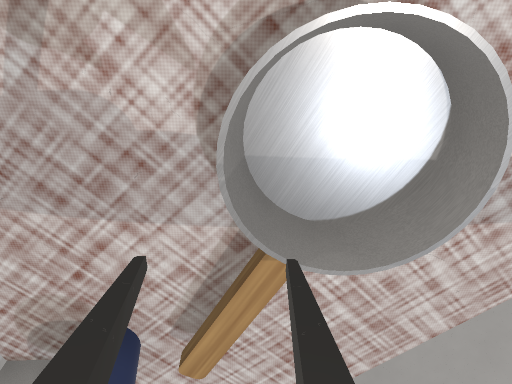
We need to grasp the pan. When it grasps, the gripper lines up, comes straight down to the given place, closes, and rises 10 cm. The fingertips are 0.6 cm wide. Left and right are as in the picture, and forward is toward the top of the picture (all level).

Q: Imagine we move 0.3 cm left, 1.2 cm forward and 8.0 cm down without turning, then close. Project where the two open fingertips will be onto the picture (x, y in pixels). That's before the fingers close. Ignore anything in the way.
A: [178, 133] and [267, 135]

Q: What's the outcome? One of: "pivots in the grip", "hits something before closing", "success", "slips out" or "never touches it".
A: pivots in the grip

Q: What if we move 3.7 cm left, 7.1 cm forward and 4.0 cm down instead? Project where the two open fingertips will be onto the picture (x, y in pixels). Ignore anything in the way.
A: [25, 1] and [167, 5]

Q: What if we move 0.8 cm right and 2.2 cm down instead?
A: [183, 220] and [301, 223]

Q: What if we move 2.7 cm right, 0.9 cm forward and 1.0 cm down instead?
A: [233, 219] and [366, 222]

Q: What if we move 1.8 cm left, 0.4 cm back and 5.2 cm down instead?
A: [137, 189] and [236, 192]
